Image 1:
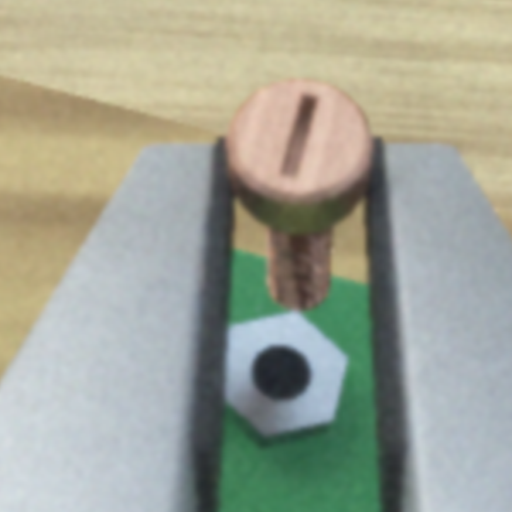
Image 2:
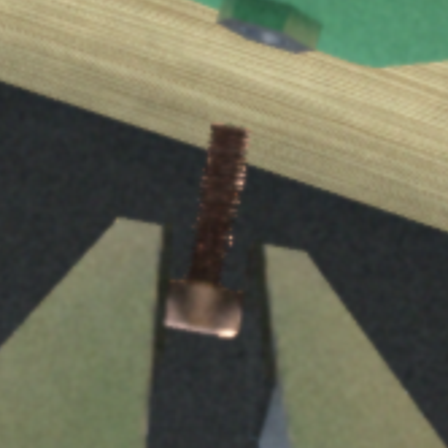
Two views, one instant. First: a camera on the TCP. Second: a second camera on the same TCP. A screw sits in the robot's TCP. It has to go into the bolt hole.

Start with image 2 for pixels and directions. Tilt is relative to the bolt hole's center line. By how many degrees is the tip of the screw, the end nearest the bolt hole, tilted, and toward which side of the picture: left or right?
8.1° to the left

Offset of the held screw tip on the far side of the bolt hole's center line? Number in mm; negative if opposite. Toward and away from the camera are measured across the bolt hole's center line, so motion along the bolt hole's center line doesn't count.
3.1

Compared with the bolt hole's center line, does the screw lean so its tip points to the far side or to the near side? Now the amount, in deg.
1.3° to the far side

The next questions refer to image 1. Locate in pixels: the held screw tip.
(299, 285)

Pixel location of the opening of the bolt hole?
(281, 372)

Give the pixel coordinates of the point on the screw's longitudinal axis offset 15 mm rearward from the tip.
(299, 194)

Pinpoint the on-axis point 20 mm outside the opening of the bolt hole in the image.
(316, 264)

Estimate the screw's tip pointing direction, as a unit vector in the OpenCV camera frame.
[0.00, 0.44, 0.90]

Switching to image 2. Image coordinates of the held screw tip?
(231, 126)

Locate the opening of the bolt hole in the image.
(264, 36)

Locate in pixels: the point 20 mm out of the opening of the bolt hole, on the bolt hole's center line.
(208, 206)

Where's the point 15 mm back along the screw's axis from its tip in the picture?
(208, 257)

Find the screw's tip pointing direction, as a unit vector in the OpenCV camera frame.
[0.18, -0.98, 0.05]

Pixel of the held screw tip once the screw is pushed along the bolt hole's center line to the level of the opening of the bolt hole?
(260, 40)

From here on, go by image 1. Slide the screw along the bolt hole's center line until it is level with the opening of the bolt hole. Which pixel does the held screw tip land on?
(282, 339)

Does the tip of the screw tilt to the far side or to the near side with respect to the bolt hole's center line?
Far side

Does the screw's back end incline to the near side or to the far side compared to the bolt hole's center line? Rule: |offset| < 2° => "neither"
Near side
